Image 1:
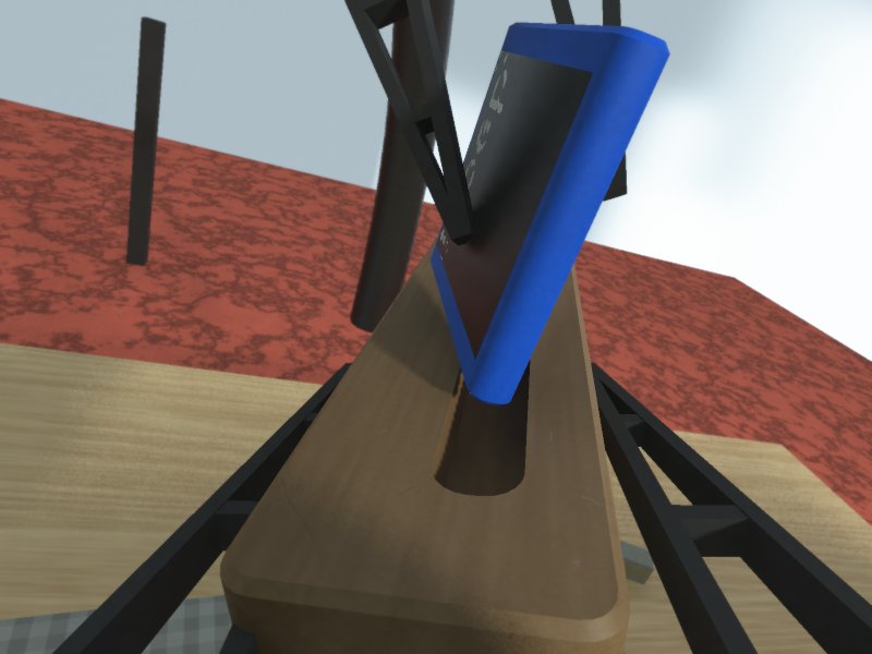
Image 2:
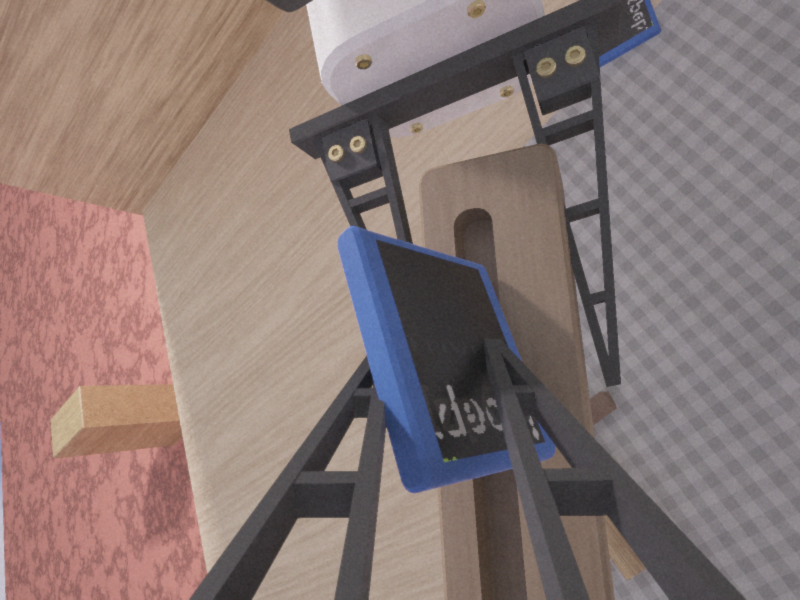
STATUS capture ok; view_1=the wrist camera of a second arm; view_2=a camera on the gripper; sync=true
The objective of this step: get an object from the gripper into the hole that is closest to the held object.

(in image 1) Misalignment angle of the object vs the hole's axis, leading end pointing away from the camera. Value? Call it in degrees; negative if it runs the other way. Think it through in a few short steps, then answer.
If it were straight, the object would be seen about 67° from end-on
It's seen about 66° from end-on
Its tail end leans 67 - 66 = 1° nearer to the camera, so its leading end points further from the camera
So: 1
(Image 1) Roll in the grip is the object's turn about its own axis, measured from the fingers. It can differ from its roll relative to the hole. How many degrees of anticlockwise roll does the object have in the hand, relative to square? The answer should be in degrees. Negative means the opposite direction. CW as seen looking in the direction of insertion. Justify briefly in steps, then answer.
Across its leading end, its midline runs from (448,316) to (473,322)
Square in the fingers, that would run from (448,314) to (473,324)
So it's rolled about 20° anticlockwise
So: 20
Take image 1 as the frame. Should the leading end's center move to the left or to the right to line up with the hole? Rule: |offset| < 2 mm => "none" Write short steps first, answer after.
Leading end at (461,319), hole at (493,374)
Gap along the axis ≈ 3.1 mm
Pushed straight in, it lands at (461,335)
Its miss has a component of 32.6 px to the left
Scale that way ≈ 5.98 px/mm
Offset = 32.6 / 5.98 = 5.5 mm
So: Right
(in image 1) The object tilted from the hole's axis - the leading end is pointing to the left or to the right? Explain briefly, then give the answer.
Leading end at (461,319)
30 mm back along its center line: (524,153)
If it were straight, that would be at (460,142)
The difference has a component of 64.5 px to the right
At about 6.46 px/mm, that's 64.5 / 6.46 = 10.0 mm
Its tail end leans asin(10.0 / 30) = 19° that way, so its leading end points to the left
So: Left
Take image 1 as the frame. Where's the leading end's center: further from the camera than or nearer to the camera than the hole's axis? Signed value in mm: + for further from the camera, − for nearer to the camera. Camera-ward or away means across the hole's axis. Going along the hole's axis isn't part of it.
14.5
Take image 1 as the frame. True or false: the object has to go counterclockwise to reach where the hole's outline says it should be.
False.
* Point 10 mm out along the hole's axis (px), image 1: (494,315)
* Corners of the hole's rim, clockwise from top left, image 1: (477,307), (532,309), (523,499), (424,489)
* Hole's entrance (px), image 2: (479,307)
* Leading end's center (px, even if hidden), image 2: (508,356)
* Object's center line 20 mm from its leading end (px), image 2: (462,352)
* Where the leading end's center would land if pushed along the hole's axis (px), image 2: (510,356)
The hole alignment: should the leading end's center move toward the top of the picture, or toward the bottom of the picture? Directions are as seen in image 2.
Up
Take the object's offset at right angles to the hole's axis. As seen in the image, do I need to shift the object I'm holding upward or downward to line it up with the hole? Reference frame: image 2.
upward
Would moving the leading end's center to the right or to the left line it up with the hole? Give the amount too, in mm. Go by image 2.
7.7 mm left
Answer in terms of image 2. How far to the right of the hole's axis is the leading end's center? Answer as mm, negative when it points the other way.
7.7
